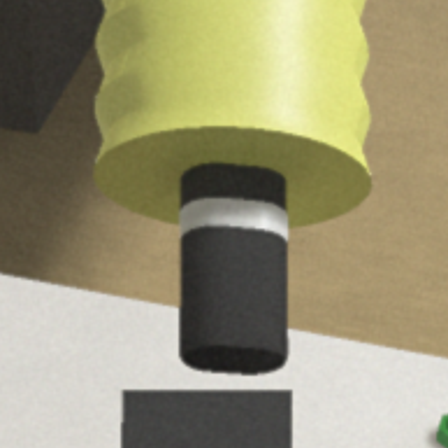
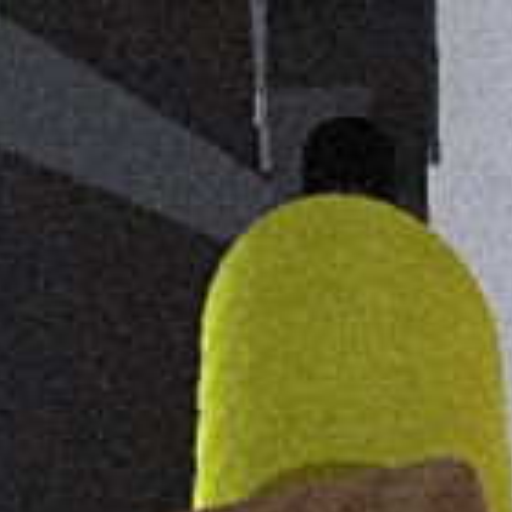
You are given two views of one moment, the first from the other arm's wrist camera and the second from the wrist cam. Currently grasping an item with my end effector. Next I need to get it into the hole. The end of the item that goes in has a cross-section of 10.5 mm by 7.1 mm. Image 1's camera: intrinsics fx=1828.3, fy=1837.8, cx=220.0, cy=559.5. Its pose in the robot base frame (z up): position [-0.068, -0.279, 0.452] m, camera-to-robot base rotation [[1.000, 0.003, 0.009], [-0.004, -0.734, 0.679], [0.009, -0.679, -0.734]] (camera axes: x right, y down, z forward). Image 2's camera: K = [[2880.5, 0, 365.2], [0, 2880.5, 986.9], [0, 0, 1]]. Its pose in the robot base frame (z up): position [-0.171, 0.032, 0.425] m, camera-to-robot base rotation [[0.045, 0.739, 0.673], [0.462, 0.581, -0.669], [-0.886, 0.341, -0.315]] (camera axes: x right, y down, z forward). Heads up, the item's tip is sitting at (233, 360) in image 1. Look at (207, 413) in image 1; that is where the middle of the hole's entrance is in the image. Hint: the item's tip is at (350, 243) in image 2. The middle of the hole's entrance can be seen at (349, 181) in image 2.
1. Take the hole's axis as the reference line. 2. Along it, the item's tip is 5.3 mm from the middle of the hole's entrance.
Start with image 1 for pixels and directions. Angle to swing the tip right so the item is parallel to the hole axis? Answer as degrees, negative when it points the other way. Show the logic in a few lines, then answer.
Tip at (233, 360)
30 mm back along its center line: (233, 77)
If it were straight, that would be at (233, 77)
The difference has a component of 0.0 px right
At about 10.1 px/mm, that's 0.0 / 10.1 = 0.0 mm
Its back end leans asin(0.0 / 30) = 0° that way
Answer: 0

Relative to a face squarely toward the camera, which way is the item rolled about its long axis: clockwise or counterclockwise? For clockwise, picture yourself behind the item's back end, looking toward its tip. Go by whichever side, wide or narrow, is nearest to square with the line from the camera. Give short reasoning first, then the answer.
Across its tip, its midline runs from (182, 356) to (284, 364)
Square to the camera, that would run from (181, 360) to (285, 360)
So it's rolled about 12° counterclockwise
Answer: Counterclockwise

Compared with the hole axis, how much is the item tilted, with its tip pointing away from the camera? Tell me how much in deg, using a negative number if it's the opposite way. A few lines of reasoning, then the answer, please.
Tip at (233, 360)
30 mm back along its center line: (233, 77)
If it were straight, that would be at (233, 77)
The difference has a component of 0.0 px away from the camera
At about 5.38 px/mm, that's 0.0 / 5.38 = 0.0 mm
Its back end leans asin(0.0 / 30) = 0° that way
Answer: 0

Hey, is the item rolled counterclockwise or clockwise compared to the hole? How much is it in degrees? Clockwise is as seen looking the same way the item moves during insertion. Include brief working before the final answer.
Across its tip, its midline runs from (182, 356) to (284, 364)
Matched to the hole, that would run from (181, 360) to (285, 360)
So it's rolled about 11° counterclockwise
Answer: Counterclockwise, 11°

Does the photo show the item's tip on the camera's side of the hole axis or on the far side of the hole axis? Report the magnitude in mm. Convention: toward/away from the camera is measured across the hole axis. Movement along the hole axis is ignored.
Camera's side, 0.1 mm
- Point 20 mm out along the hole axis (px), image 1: (207, 218)
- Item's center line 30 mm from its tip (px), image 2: (355, 454)
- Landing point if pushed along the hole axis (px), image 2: (349, 210)
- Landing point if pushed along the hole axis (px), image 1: (233, 413)
